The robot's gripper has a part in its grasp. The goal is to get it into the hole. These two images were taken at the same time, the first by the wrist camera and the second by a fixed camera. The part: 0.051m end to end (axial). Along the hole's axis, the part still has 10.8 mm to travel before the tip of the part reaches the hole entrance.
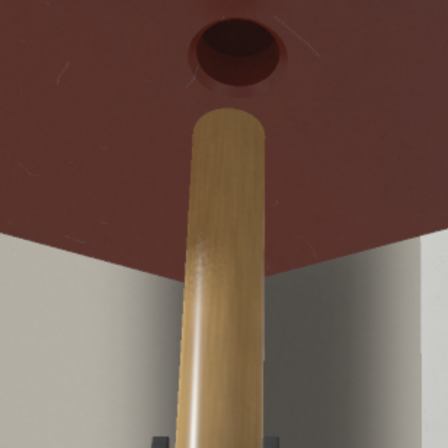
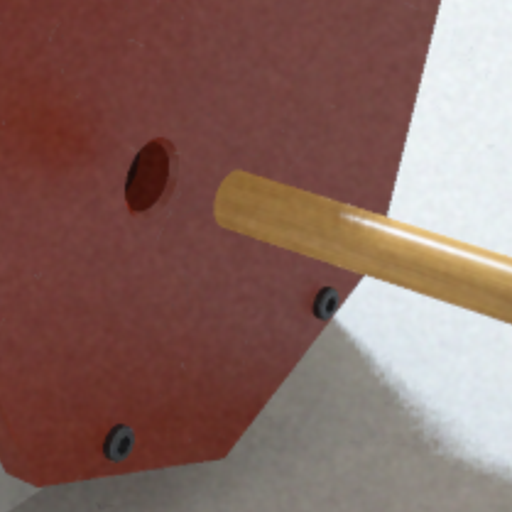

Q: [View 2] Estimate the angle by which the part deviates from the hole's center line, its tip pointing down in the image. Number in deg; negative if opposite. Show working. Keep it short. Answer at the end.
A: Tip at (232, 198)
30 mm back along its center line: (470, 277)
If it were straight, that would be at (470, 278)
The difference has a component of 0.9 px up in the image
At about 9.99 px/mm, that's 0.9 / 9.99 = 0.1 mm
Its rear end leans asin(0.1 / 30) = 0° that way
=> 0
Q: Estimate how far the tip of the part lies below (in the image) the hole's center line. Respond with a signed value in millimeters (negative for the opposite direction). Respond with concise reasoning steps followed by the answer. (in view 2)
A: Tip at (232, 198), hole at (152, 179)
Gap along the axis ≈ 10.8 mm
Pushed straight in, it lands at (153, 172)
Its miss has a component of 6.3 px up in the image
Scale that way ≈ 9.11 px/mm
Offset = 6.3 / 9.11 = 0.7 mm
=> -0.7
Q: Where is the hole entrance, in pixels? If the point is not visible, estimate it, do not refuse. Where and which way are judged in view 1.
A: (237, 59)
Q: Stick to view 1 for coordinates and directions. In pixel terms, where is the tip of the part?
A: (229, 135)
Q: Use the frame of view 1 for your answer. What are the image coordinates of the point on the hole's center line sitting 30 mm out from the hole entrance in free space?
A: (232, 305)
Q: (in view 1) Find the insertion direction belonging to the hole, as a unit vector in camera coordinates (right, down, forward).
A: [-0.03, -0.82, 0.57]
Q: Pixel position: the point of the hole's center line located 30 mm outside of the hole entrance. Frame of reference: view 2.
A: (379, 255)
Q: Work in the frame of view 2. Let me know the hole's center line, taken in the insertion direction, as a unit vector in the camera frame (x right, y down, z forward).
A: [-0.81, -0.29, 0.51]
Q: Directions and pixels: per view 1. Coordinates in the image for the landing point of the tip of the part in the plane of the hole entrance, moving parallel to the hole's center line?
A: (231, 56)
